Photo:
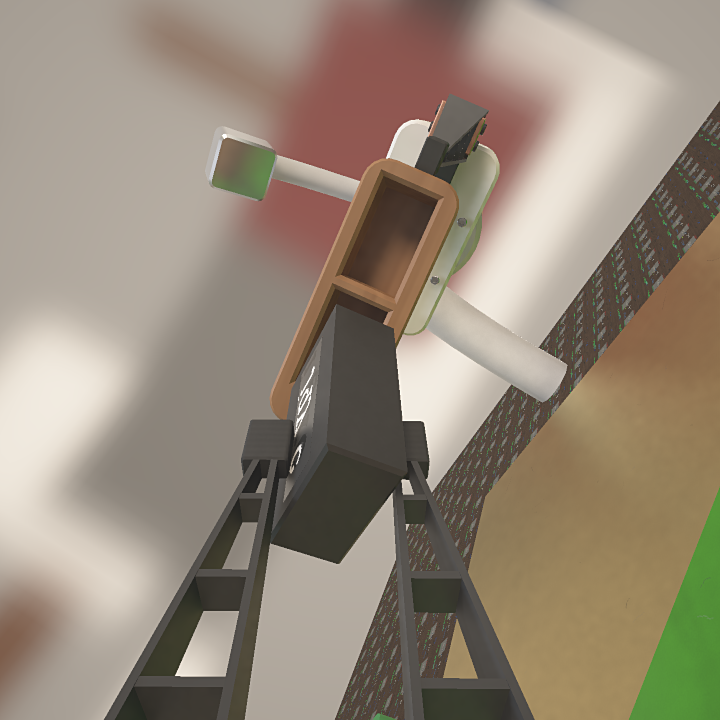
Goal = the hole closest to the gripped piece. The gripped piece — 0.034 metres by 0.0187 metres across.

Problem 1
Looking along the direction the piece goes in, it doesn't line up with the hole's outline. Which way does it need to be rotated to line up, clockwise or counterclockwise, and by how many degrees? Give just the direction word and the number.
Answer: counterclockwise 3
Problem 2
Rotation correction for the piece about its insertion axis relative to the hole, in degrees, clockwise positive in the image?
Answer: -3
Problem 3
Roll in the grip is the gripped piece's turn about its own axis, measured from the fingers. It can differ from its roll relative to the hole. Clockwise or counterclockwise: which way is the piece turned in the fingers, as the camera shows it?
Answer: clockwise
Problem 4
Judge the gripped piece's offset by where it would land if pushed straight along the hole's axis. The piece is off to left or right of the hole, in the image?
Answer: Right
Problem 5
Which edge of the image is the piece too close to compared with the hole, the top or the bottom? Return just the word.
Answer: bottom
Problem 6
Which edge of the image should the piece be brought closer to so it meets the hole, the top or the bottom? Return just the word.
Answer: top
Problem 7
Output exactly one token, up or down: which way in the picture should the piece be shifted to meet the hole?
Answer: up
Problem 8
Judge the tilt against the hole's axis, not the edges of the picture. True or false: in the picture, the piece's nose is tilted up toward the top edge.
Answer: True
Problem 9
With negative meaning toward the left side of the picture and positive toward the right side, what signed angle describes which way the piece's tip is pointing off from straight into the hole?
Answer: -5°
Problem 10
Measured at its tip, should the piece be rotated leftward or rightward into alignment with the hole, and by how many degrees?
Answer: Rightward, 5°
